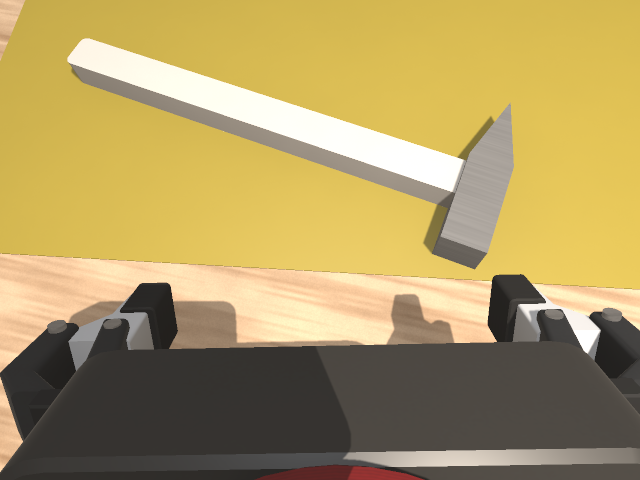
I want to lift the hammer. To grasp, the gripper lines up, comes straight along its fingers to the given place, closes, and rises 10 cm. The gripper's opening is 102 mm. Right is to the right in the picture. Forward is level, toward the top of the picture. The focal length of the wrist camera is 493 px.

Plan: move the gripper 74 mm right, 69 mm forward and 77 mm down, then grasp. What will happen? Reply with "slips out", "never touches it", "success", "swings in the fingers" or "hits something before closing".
success

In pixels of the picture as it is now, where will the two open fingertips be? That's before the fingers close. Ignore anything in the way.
(375, 217) and (573, 212)
